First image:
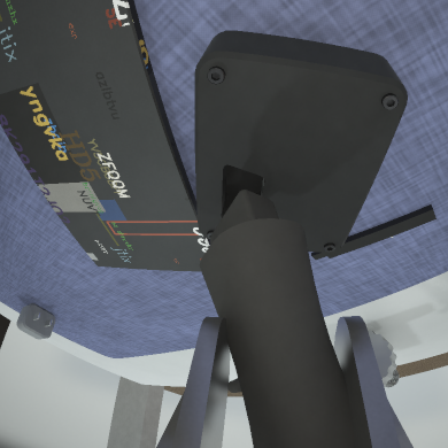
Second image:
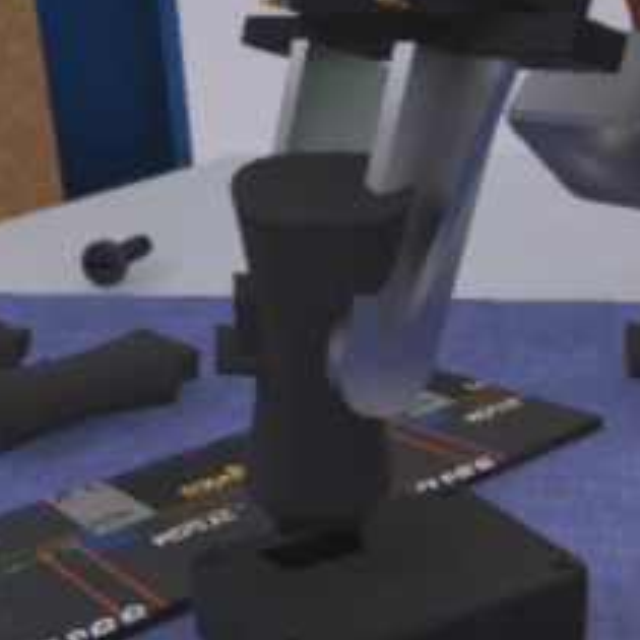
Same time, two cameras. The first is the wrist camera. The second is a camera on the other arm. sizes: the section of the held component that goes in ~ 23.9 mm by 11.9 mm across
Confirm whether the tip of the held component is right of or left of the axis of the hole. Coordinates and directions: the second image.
right
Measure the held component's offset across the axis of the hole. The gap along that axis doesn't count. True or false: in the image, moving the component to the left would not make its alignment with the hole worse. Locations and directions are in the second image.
True
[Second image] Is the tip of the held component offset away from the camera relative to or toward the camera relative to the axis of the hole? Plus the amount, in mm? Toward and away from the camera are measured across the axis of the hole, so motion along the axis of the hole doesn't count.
0.6 mm toward
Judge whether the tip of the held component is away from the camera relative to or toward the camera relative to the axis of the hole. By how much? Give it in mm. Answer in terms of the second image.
0.6 mm toward
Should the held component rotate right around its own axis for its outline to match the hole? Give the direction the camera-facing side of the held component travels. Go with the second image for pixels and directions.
yes
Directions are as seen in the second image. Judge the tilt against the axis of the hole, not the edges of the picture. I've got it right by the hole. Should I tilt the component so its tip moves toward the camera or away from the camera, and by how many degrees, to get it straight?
Tip toward the camera, 18°
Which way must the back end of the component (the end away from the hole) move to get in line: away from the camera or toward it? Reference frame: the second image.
Away from the camera
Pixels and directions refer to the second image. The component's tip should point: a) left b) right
b
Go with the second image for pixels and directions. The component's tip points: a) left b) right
a
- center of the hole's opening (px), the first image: [241, 196]
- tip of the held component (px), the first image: [241, 217]
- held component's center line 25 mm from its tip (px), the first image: [264, 298]
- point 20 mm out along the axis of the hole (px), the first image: [234, 251]
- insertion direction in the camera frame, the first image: [0.03, -0.66, 0.75]
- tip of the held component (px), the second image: [317, 514]
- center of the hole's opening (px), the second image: [316, 548]
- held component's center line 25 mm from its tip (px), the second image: [318, 422]
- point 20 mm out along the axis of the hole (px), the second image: [310, 462]
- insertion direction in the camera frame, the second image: [0.07, 0.93, 0.36]
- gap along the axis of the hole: 8.3 mm
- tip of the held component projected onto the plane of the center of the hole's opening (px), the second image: [320, 549]
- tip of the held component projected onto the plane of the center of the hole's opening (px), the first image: [244, 196]
